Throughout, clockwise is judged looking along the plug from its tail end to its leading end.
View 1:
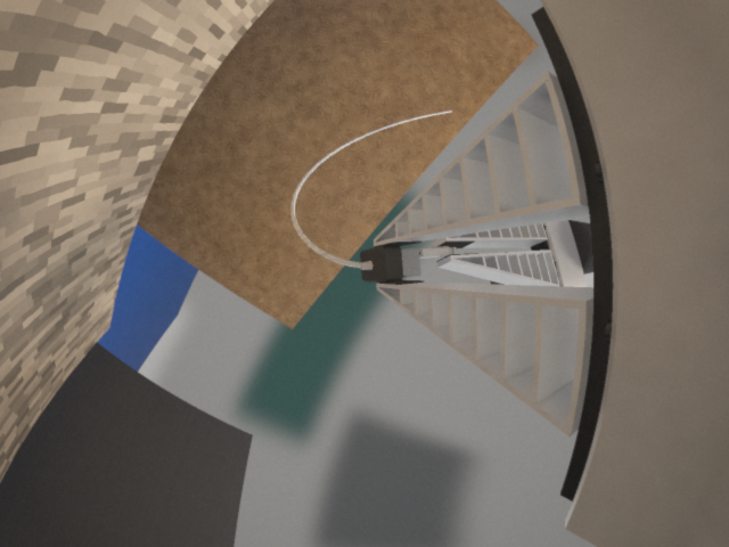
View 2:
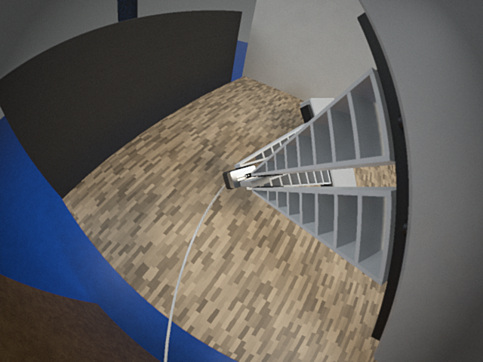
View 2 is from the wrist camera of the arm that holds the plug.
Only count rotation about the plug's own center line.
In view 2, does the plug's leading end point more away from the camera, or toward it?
away
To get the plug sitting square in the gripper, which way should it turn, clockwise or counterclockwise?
clockwise
